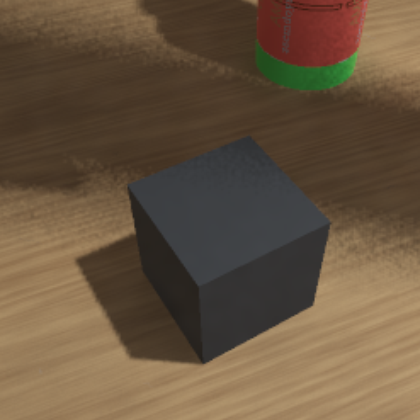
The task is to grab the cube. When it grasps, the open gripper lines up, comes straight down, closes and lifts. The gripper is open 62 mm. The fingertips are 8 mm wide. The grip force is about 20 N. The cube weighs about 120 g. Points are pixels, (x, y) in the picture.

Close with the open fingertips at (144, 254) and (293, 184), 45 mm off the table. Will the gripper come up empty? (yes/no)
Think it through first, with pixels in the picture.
Way in: clear.
The fingers overlap it by 7 mm from their tips.
Width at the pads: 50 mm
Once gripped, the pads press on it head-on.
Weight: about 120 g
Center of mass: (226, 249), 1 mm horizontally from the middle of where it's gripped
The pads can hold that.
Answer: no
